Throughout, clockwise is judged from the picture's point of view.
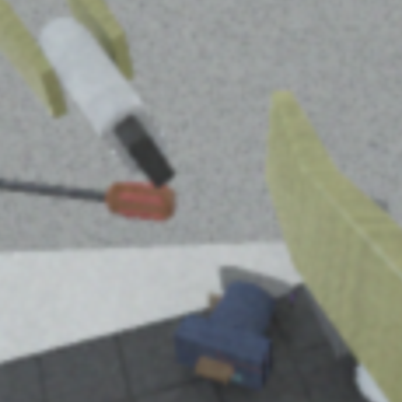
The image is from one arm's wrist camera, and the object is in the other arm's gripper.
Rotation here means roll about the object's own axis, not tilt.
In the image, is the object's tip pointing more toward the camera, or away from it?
toward

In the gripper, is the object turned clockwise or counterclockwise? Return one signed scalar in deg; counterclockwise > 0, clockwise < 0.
13.3

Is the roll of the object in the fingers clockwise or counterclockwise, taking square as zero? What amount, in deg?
counterclockwise, 13.3°
